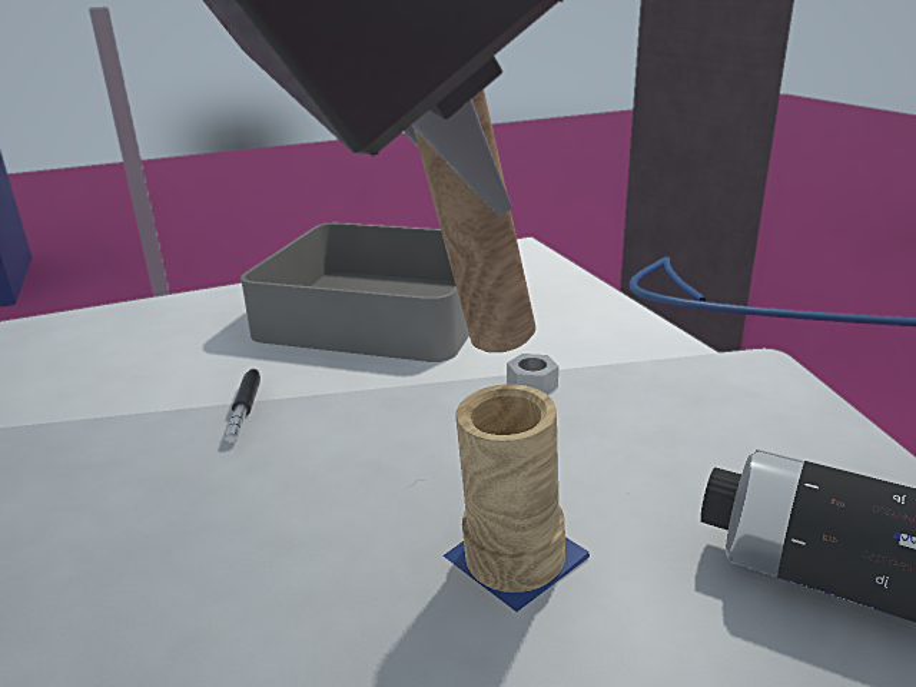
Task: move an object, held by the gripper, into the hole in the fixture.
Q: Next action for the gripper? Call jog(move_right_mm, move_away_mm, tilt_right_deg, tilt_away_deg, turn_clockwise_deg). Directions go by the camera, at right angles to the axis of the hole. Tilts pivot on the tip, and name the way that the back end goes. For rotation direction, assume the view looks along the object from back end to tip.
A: jog(-1.2, -0.6, 9, -1, 0)
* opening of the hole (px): [505, 410]
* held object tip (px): [504, 338]
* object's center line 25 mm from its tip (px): [488, 272]
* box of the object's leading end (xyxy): [478, 325, 531, 353]
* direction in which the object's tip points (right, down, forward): [0.24, 0.86, 0.46]
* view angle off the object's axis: 62 degrees
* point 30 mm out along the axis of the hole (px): [500, 337]
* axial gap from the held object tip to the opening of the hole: 29.3 mm
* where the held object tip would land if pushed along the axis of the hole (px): [509, 409]
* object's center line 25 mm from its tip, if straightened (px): [500, 271]
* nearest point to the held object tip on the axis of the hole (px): [501, 339]
